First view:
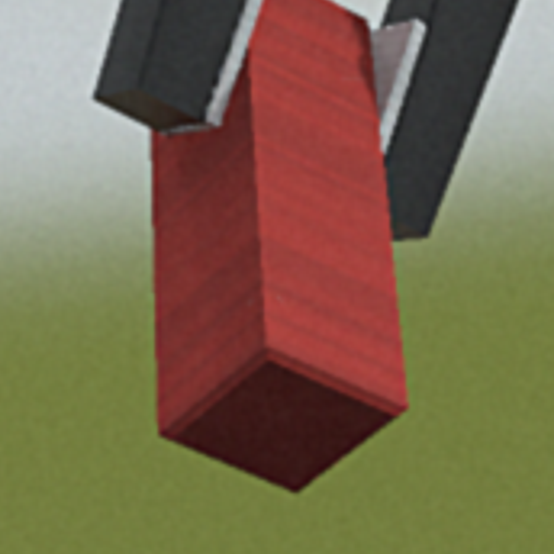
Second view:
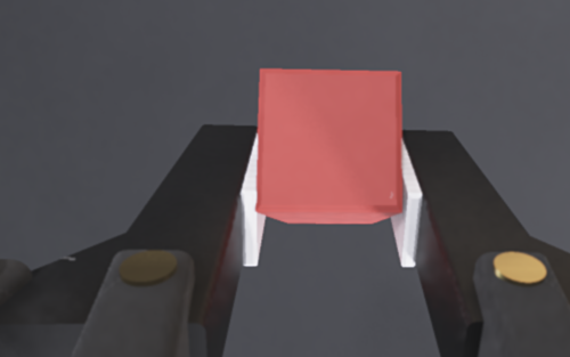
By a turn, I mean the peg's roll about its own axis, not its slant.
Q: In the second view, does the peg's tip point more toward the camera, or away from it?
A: Away
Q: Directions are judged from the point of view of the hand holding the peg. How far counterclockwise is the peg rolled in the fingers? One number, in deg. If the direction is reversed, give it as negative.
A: 0
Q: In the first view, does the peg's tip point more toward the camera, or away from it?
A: Toward
